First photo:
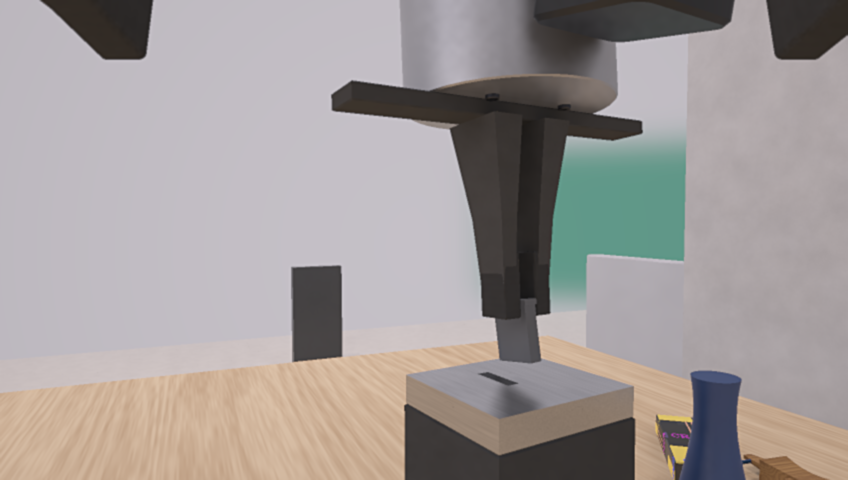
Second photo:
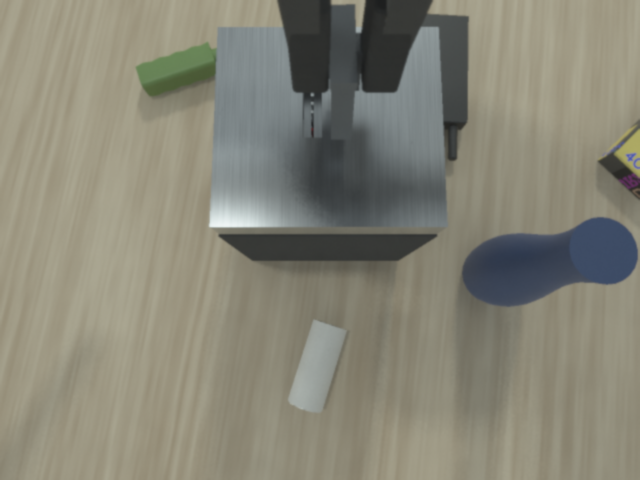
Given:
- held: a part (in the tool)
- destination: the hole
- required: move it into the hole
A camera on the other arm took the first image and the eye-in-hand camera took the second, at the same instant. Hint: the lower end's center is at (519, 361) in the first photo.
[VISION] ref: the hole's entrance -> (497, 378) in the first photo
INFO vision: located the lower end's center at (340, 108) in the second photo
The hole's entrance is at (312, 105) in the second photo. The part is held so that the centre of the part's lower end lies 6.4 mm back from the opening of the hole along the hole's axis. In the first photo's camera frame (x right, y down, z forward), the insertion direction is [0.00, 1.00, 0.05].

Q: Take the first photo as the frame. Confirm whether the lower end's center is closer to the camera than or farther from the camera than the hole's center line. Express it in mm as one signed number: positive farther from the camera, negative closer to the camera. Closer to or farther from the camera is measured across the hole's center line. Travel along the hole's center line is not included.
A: 1.5
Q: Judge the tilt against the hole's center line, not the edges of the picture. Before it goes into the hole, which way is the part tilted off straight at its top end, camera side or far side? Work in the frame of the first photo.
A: Far side
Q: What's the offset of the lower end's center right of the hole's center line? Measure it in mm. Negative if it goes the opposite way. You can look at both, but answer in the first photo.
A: 8.2
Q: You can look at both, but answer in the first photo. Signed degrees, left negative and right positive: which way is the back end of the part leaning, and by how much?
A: -7°
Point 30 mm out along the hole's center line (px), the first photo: (497, 298)
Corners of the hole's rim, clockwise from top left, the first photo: (477, 373), (488, 371), (519, 383), (508, 385)
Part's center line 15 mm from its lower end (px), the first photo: (515, 320)
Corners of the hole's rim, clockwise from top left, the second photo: (302, 73), (322, 73), (322, 137), (302, 137)
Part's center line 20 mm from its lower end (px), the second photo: (342, 52)
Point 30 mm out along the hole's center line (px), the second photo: (309, 36)
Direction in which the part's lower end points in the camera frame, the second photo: [0.03, 0.30, 0.95]
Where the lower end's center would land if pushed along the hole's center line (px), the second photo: (339, 119)
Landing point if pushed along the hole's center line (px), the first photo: (519, 378)
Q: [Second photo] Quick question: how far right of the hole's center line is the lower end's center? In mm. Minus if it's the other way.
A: 7.4
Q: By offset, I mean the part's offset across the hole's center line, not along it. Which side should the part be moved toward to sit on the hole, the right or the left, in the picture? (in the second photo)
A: left
